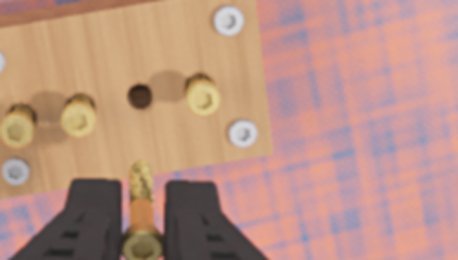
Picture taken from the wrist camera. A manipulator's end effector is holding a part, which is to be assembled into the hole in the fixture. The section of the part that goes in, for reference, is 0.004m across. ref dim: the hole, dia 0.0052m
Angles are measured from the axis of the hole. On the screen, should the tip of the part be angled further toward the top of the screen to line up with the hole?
No
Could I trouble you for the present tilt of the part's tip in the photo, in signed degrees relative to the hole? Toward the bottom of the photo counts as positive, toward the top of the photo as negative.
-7°
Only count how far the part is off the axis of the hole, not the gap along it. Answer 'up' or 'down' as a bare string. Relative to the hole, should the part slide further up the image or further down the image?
up
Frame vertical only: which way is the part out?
Toward the bottom
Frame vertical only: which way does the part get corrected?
Toward the top
